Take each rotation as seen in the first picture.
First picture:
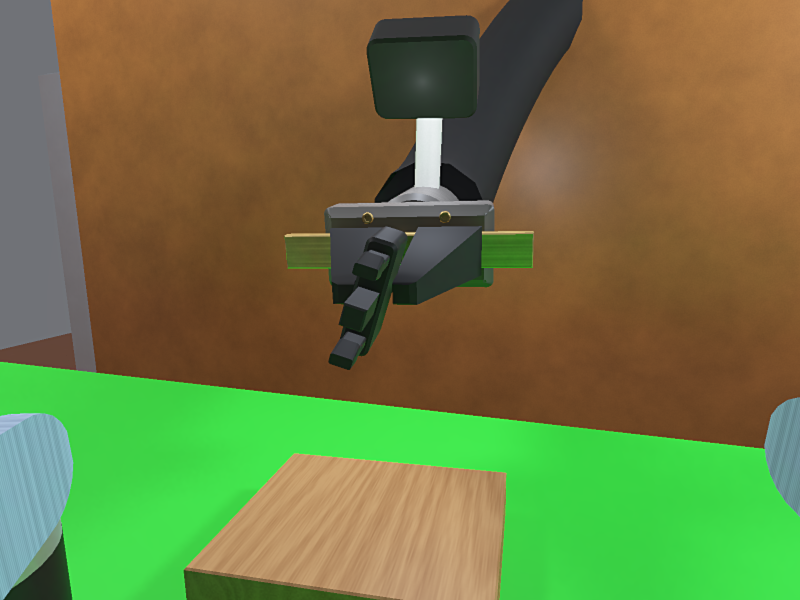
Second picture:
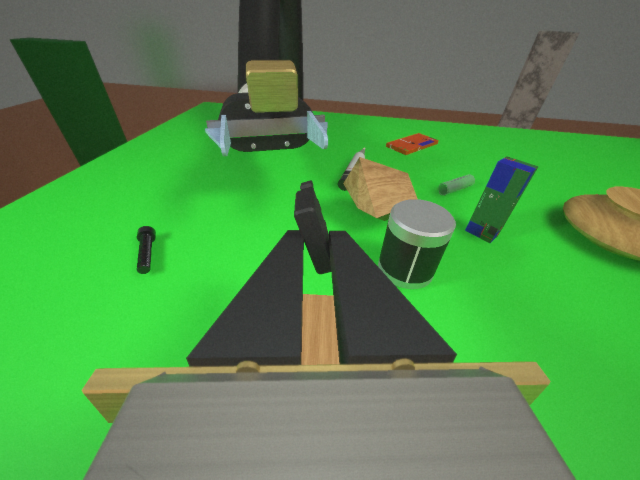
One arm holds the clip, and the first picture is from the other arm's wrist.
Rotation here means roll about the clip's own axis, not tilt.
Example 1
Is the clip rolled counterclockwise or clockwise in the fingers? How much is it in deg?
18° clockwise
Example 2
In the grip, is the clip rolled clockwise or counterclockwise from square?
clockwise
